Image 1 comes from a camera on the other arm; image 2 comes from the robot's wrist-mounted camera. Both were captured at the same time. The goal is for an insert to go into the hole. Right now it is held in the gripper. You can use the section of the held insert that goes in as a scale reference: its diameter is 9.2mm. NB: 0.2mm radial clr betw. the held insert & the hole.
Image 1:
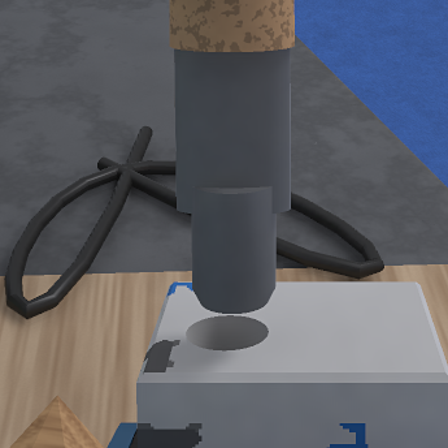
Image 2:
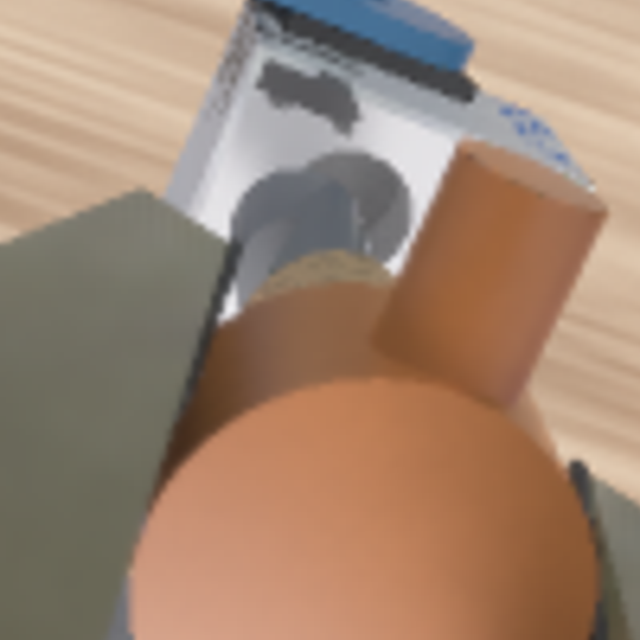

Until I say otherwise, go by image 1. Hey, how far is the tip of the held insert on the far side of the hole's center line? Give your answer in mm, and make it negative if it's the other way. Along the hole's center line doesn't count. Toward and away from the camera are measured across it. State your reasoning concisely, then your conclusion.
Image 1: leading end at (234, 300), hole at (227, 332)
Image 2: leading end at (294, 226), hole at (348, 213)
Let g be the gap along the axis, d the offset away from image 1's camera, and s the offset to the right in image 1
s ≈ 0.8 mm
In image 1 it looks 3.3 mm out along the axis: 0.91 g + 0.4 d = 3.3
In image 2 it looks -3.9 mm across the axis (right is positive): 0.82 d - 0.58 s = -3.9
Solving: g = 5.5 mm, d = -4.2 mm
Answer: -4.2
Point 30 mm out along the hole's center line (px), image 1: (224, 72)
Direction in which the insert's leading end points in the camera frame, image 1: [0.00, 0.99, 0.11]
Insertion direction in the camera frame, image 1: [0.00, 0.99, 0.11]
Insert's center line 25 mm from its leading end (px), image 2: (317, 342)
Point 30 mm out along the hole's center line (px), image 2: (387, 347)
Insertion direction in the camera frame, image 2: [-0.13, -0.34, 0.93]
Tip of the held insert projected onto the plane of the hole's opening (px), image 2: (290, 205)
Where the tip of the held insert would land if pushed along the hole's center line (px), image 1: (234, 348)
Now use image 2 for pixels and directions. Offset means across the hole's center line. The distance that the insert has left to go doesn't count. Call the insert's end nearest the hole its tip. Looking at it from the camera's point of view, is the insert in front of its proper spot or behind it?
front
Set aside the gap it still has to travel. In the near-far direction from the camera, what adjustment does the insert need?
Move it farther from the camera.
